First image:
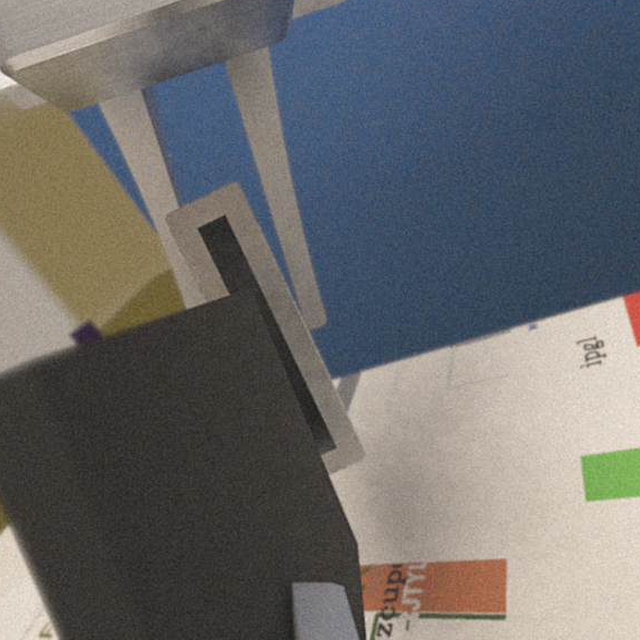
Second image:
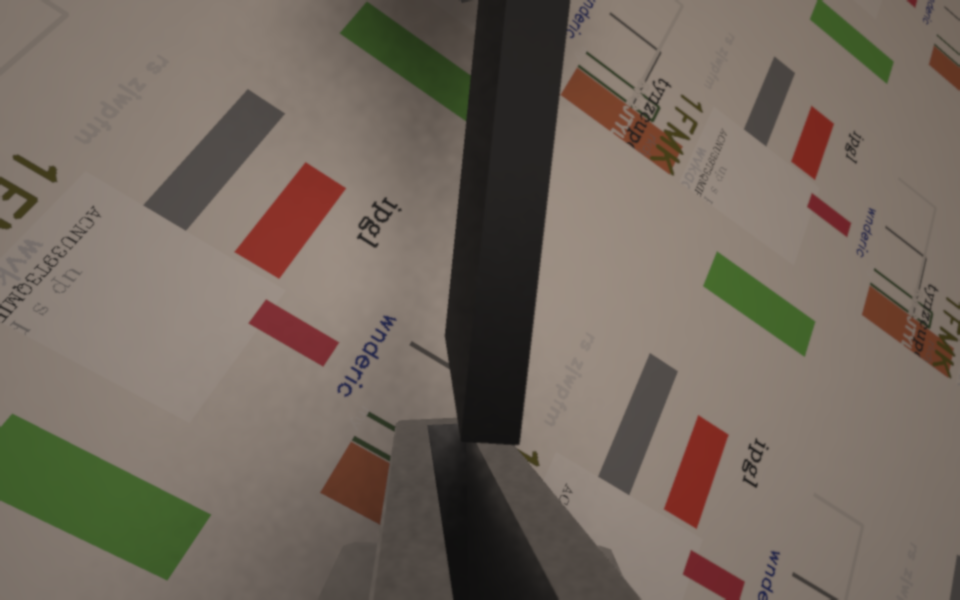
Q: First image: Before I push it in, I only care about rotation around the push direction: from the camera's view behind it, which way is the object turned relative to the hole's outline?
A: Clockwise
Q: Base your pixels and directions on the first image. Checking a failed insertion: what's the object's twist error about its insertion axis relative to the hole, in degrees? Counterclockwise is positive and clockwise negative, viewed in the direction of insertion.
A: -2°
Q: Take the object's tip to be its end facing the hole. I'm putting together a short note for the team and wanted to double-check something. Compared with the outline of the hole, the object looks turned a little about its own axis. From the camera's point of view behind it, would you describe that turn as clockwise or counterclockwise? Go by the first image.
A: Clockwise
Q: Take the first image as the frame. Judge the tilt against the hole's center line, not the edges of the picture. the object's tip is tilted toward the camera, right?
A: no
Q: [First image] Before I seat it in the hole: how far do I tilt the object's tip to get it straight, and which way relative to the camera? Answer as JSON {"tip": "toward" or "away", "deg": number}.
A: {"tip": "toward", "deg": 6}
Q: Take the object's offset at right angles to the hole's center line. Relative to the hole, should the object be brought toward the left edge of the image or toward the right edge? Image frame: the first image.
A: It should be brought toward the left edge.
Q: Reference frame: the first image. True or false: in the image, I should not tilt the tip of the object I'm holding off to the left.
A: False
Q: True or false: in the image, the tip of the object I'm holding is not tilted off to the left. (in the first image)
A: True
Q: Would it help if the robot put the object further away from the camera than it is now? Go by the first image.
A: No
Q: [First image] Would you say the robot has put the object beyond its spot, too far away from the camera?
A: Yes
